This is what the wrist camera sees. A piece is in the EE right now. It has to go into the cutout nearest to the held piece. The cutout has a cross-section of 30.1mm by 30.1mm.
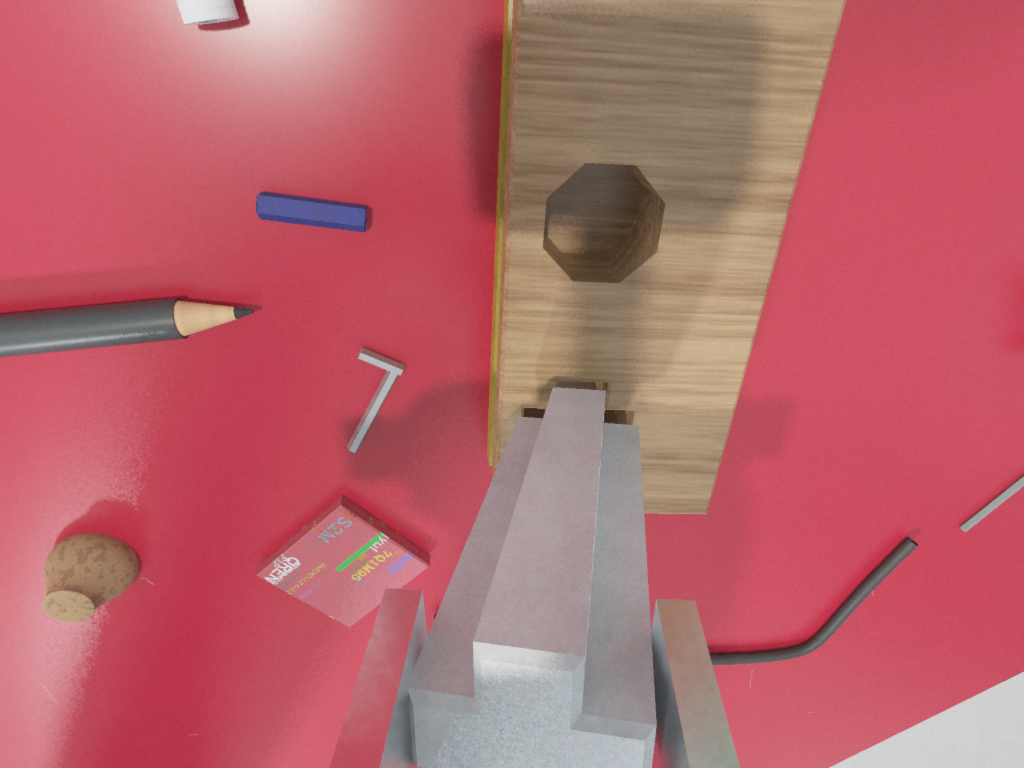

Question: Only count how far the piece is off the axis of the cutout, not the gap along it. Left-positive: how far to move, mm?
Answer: -1 mm

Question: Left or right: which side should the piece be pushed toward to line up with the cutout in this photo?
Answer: right

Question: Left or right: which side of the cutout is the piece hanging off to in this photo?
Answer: left

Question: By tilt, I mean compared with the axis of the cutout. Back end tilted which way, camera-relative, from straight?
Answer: Toward the camera.

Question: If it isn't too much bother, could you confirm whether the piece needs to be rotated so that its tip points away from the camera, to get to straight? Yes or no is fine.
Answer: No

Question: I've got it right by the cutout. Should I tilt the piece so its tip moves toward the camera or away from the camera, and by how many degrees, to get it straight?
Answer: Tip toward the camera, 12°

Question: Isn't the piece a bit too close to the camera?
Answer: Yes

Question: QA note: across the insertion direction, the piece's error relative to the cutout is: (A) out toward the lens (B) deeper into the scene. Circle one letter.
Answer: A

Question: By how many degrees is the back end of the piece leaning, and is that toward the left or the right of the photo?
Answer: 10°, toward the left.

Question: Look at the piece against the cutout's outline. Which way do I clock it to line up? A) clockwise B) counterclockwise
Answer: A

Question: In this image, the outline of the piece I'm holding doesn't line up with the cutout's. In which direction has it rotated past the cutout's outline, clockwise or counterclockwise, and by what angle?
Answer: Counterclockwise, 3°.

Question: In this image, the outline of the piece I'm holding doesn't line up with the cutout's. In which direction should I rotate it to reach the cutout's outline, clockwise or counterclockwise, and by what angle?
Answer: Clockwise, 3°.
